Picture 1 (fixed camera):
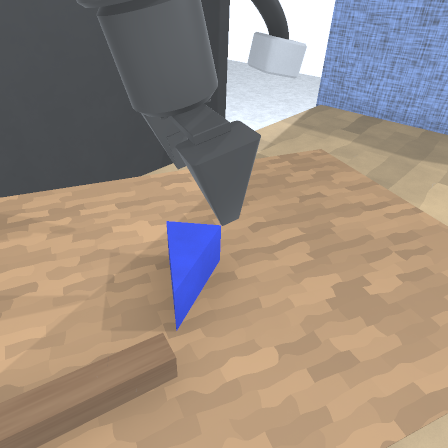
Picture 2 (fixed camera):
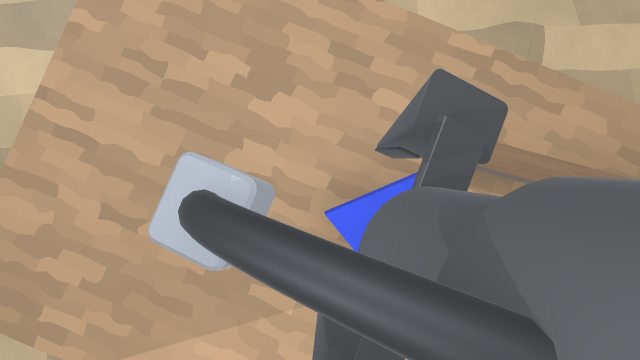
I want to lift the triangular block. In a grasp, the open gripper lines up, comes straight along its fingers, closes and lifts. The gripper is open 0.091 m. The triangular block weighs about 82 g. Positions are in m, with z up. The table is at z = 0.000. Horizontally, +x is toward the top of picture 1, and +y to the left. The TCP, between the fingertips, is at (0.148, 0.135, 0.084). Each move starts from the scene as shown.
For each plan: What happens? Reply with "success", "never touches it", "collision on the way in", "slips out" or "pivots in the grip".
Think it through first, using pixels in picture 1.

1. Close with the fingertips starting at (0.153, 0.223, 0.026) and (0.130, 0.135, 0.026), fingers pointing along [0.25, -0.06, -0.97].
Open fingertips: (105, 240) and (202, 259)
Their height above the table: 0.026 m
Way in: a finger hits the triangular block at (199, 253).
Answer: collision on the way in

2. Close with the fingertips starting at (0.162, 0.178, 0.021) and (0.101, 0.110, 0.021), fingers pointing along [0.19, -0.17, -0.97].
Open fingertips: (158, 240) and (231, 289)
Their height above the table: 0.021 m
Way in: clear.
The fingers overlap it by 0.023 m from their tips.
Width at the pads: 0.047 m
Once gripped, the pads press on it about 15° from head-on.
Weight: about 82 g
Center of mass: (188, 261)
The pads can hold that.
Answer: success

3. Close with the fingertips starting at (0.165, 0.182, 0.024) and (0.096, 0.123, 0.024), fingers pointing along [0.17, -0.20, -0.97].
Open fingertips: (154, 235) and (215, 290)
Their height above the table: 0.024 m
Way in: clear.
The fingers overlap it by 0.020 m from their tips.
Width at the pads: 0.055 m
Once gripped, the pads press on it about 15° from head-on.
Weight: about 82 g
Center of mass: (188, 261)
The pads can hold that.
Answer: success

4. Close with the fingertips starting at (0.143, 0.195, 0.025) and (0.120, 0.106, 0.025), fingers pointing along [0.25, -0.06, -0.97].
Open fingertips: (135, 249) and (235, 269)
Their height above the table: 0.025 m
Way in: clear.
The fingers overlap it by 0.019 m from their tips.
Width at the pads: 0.035 m
Once gripped, the pads press on it about 15° from head-on.
Weight: about 82 g
Center of mass: (188, 261)
The pads can hold that.
Answer: success

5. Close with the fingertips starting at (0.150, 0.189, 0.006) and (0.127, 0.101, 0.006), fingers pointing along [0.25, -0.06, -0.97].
Open fingertips: (144, 260) and (240, 280)
Their height above the table: 0.006 m
Way in: clear.
The fingers overlap it by 0.039 m from their tips.
Width at the pads: 0.040 m
Once gripped, the pads press on it about 15° from head-on.
Weight: about 82 g
Center of mass: (188, 261)
The pads can hold that.
Answer: success
